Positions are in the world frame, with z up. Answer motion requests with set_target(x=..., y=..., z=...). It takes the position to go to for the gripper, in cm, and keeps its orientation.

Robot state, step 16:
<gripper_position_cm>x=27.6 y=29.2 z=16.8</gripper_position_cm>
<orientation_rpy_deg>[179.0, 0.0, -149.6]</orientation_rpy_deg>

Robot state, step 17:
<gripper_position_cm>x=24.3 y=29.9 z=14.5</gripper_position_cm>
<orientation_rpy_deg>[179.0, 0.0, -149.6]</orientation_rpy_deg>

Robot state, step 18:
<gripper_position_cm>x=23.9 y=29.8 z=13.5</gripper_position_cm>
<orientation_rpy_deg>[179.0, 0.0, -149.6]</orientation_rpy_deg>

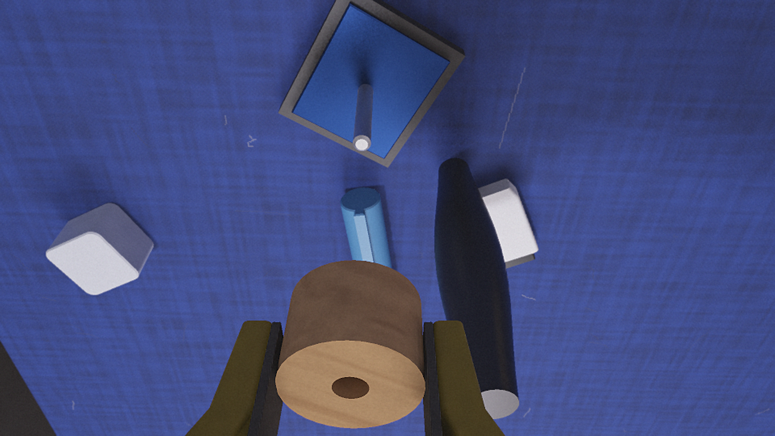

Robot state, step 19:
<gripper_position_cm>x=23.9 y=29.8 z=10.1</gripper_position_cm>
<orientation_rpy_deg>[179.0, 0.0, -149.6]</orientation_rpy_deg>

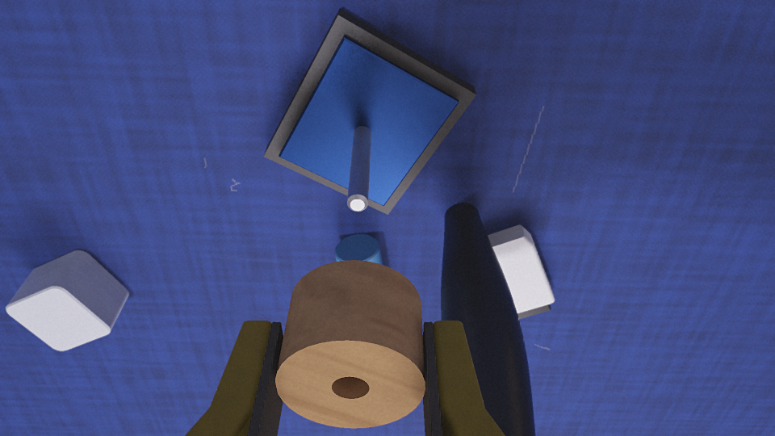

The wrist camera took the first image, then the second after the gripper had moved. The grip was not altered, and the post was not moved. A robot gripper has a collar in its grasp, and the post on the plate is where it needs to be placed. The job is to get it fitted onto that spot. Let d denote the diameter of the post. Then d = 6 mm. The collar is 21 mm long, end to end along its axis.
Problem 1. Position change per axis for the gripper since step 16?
x=-3.7 y=0.6 z=-6.7

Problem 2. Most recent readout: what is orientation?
[179.0, 0.0, -149.6]

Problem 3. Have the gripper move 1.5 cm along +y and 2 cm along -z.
set_target(x=23.9, y=31.3, z=8.1)
